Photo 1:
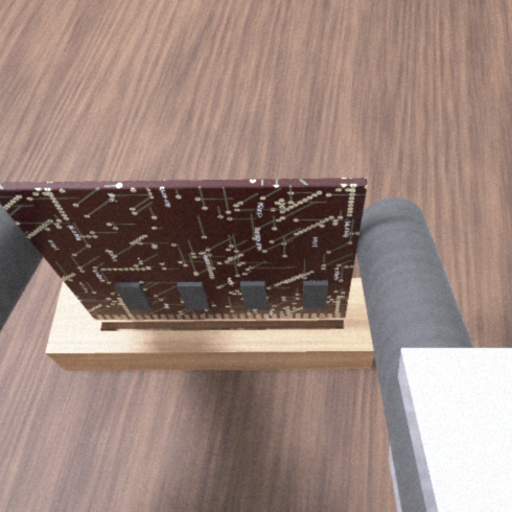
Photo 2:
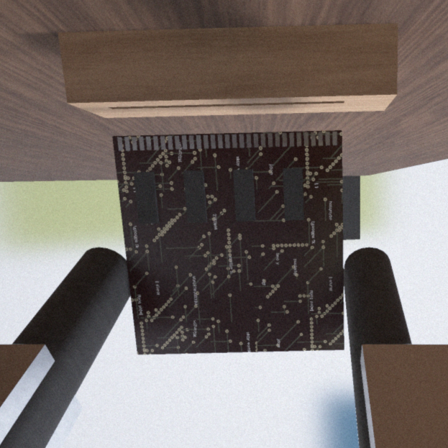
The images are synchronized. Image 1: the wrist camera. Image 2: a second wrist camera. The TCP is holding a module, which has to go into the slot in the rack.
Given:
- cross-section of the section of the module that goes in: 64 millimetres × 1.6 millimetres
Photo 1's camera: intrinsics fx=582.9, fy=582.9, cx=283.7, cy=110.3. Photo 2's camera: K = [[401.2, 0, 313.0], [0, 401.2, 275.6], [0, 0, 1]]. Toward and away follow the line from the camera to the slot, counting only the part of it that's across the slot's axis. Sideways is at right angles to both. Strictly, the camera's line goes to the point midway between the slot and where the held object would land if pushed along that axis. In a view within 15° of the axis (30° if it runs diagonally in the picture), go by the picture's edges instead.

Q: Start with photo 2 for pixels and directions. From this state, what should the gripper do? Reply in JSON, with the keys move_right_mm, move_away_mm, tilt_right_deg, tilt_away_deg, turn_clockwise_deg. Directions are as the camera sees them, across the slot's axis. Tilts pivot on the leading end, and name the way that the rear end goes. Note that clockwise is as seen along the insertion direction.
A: {"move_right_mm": 0.4, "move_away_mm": 0.1, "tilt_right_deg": 0, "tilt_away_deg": 0, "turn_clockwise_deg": 0}
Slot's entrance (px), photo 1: [221, 325]
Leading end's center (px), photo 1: [219, 316]
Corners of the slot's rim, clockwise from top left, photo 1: [102, 321], [342, 319], [343, 329], [101, 331]
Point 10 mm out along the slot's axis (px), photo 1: [217, 312]
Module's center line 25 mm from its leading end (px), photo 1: [207, 277]
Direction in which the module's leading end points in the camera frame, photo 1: [0.02, 0.62, 0.78]
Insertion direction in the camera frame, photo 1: [0.02, 0.62, 0.78]
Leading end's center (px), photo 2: [227, 133]
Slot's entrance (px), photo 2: [227, 105]
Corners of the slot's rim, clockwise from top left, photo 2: [109, 107], [343, 101], [342, 103], [113, 109]
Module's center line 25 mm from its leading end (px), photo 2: [233, 223]
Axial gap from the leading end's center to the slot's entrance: 8 mm
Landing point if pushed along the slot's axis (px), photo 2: [225, 104]
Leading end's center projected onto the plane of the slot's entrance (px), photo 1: [223, 326]
